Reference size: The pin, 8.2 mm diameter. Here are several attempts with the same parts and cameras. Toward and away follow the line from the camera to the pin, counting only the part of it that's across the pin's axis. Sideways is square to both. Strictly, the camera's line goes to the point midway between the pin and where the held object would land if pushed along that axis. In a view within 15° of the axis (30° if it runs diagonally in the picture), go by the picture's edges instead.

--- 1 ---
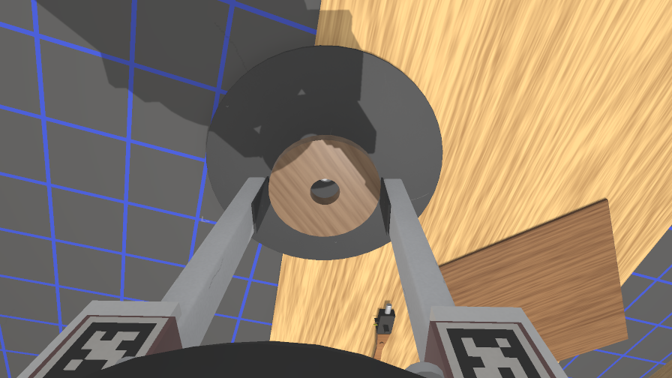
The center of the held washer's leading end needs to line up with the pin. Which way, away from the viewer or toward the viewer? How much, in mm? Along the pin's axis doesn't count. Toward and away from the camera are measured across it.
0 mm
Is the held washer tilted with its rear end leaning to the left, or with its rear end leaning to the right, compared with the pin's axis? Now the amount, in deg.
0°
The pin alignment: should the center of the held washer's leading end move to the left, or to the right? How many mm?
right, 1 mm
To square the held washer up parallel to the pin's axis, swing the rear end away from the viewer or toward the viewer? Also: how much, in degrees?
0°
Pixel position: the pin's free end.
[326, 175]
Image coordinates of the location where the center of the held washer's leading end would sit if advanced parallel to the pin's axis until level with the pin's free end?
[324, 176]
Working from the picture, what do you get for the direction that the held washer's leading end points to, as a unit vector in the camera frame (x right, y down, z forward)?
[-0.05, -0.50, 0.87]
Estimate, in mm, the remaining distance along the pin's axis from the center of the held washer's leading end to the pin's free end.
9 mm

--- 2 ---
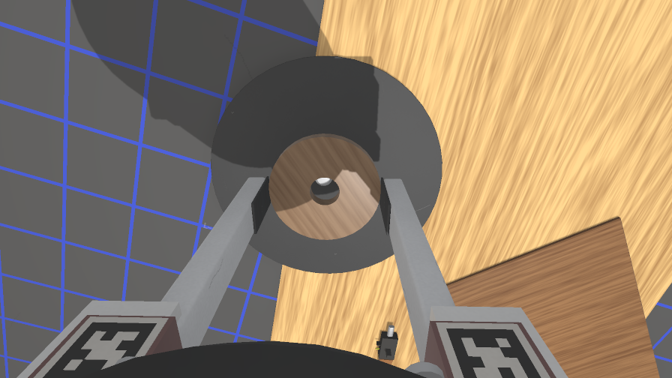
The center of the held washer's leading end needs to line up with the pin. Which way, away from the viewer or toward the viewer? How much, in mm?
away, 1 mm
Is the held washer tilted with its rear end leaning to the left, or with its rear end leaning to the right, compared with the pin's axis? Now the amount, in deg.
0°
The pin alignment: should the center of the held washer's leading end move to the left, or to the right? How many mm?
left, 1 mm
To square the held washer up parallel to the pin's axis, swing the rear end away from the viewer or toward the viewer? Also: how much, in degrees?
0°
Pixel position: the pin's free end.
[323, 178]
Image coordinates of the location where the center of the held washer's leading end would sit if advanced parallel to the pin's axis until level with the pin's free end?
[326, 177]
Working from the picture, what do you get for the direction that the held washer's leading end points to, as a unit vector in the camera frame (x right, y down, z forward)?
[0.02, -0.39, 0.92]
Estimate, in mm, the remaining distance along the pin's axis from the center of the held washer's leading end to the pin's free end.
10 mm

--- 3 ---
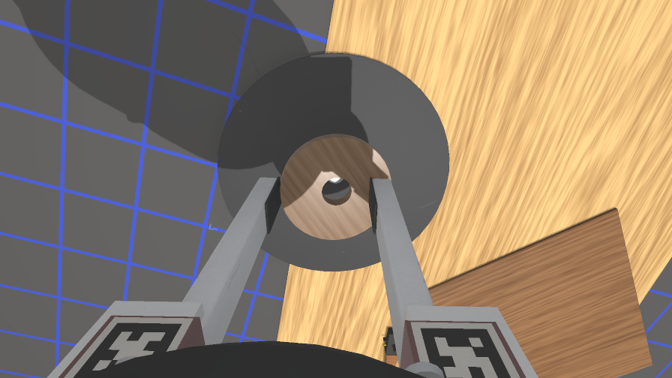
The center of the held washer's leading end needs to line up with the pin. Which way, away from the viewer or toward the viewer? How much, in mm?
toward, 1 mm
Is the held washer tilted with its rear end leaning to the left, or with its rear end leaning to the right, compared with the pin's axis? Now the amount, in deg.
right, 5°
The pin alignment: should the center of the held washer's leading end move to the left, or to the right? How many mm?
right, 1 mm
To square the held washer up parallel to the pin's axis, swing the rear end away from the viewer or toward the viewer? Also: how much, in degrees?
toward, 1°
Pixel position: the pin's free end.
[335, 176]
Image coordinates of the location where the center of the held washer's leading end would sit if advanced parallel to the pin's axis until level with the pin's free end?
[334, 177]
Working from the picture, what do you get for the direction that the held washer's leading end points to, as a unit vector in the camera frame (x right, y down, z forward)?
[-0.12, -0.39, 0.91]
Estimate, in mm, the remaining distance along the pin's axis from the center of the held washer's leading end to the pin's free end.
11 mm

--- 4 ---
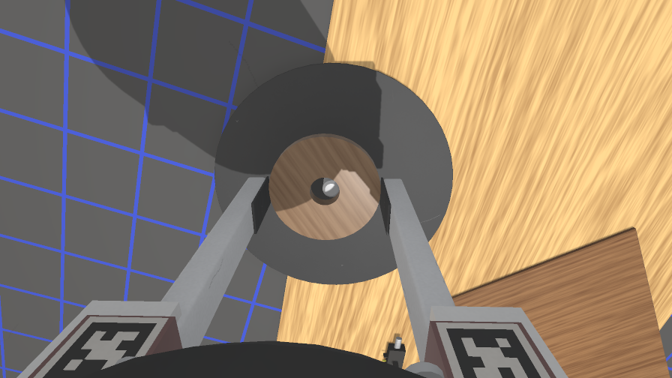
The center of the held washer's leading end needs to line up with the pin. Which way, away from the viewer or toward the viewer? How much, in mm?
away, 3 mm
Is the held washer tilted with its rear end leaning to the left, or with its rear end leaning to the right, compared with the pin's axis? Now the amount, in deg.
0°
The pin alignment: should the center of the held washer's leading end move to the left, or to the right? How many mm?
right, 3 mm
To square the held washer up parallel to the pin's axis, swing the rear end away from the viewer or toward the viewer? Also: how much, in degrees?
0°
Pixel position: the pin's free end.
[331, 189]
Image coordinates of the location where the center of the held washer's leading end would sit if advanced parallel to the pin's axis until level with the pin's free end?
[325, 183]
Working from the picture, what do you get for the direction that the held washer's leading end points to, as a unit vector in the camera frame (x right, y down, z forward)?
[0.02, -0.38, 0.93]
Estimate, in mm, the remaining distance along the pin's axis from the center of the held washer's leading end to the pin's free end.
4 mm

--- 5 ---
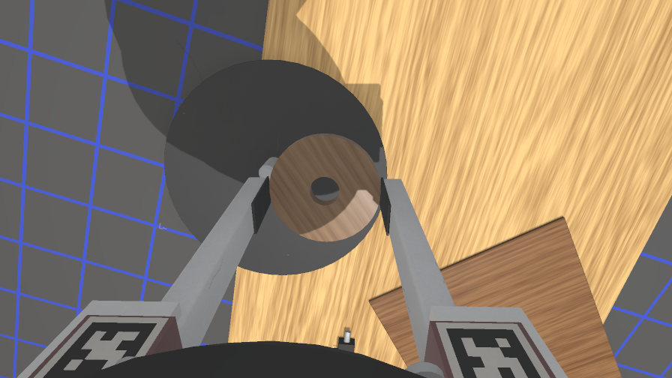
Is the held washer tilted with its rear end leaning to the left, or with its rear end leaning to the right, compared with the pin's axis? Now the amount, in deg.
left, 2°
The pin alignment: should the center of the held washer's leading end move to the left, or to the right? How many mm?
left, 27 mm
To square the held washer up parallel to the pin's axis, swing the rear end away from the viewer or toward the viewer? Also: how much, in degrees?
toward, 1°
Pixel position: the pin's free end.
[266, 173]
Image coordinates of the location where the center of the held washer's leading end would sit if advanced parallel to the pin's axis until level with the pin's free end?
[327, 176]
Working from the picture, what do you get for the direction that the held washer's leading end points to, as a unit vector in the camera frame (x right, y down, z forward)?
[0.06, -0.31, 0.95]
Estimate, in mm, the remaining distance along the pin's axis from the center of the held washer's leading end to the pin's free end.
16 mm

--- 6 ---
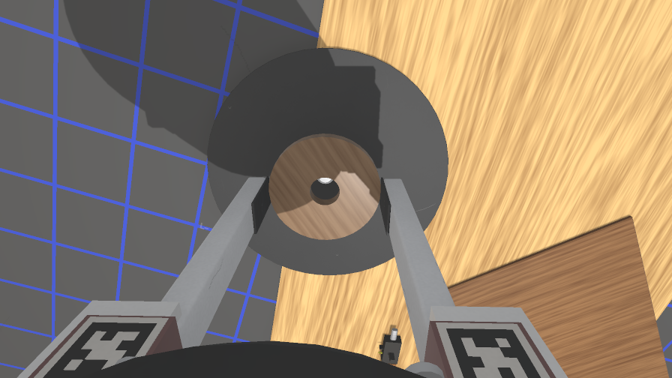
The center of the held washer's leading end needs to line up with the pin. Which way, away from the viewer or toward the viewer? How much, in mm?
toward, 3 mm
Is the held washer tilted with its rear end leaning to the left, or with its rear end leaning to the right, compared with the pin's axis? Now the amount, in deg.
0°
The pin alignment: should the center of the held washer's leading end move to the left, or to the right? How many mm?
left, 1 mm
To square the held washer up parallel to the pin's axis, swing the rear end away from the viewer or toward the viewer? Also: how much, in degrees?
0°
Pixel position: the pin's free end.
[325, 176]
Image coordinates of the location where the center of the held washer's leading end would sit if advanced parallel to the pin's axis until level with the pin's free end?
[325, 182]
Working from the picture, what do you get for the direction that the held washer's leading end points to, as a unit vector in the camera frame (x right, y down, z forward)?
[0.01, -0.39, 0.92]
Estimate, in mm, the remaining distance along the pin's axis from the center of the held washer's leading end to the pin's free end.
4 mm

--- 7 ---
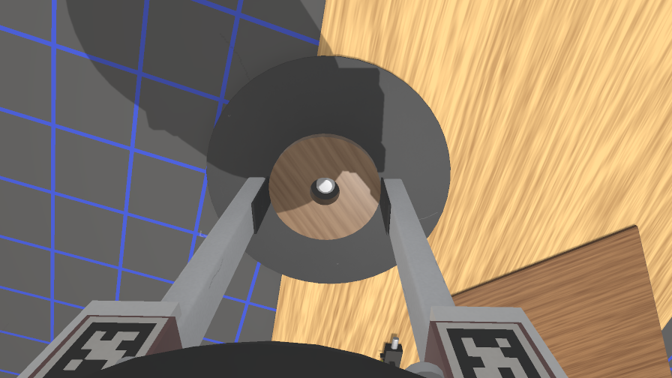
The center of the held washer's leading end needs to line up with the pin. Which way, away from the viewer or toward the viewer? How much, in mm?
0 mm
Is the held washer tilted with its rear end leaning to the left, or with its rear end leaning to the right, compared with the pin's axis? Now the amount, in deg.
0°
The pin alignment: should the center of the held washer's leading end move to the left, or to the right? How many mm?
0 mm
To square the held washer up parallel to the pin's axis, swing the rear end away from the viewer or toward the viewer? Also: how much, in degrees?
0°
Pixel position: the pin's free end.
[325, 186]
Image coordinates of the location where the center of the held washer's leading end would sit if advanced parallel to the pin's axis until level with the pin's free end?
[325, 186]
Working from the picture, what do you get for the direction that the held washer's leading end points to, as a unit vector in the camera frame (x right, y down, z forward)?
[0.02, -0.39, 0.92]
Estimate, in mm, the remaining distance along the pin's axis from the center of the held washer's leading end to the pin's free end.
0 mm

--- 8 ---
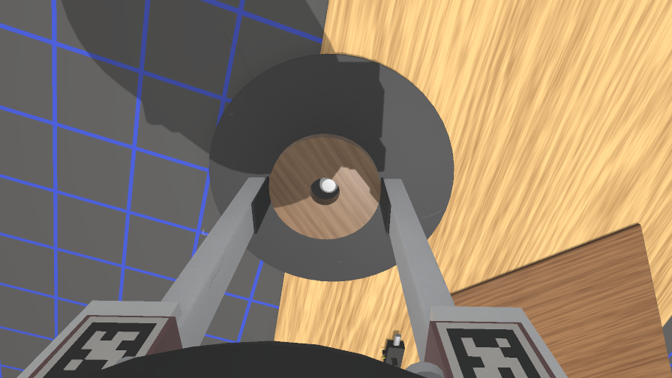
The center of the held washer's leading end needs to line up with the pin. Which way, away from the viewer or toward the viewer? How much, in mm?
0 mm
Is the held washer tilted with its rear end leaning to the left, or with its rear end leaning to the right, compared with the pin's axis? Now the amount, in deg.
0°
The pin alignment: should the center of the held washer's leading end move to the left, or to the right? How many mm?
right, 1 mm
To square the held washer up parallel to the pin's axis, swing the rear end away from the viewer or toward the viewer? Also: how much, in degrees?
0°
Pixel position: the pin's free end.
[328, 185]
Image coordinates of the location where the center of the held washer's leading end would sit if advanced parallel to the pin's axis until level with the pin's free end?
[325, 186]
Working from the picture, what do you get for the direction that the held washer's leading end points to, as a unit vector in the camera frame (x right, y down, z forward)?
[0.02, -0.40, 0.91]
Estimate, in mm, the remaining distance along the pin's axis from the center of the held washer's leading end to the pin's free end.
0 mm
